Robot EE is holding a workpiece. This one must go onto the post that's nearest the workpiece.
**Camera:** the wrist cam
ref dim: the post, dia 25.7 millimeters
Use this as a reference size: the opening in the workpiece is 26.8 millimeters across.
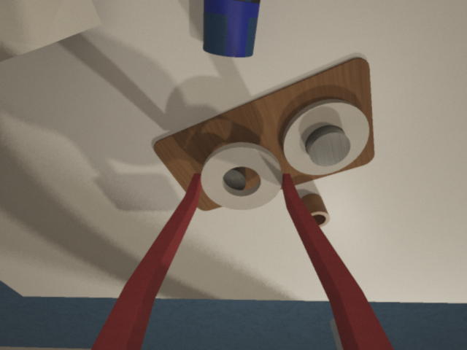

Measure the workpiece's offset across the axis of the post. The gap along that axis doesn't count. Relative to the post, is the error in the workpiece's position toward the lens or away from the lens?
Toward the lens
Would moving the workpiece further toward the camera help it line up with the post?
No
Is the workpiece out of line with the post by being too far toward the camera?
Yes
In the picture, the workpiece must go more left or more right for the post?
More left
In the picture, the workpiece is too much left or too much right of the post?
Too much right
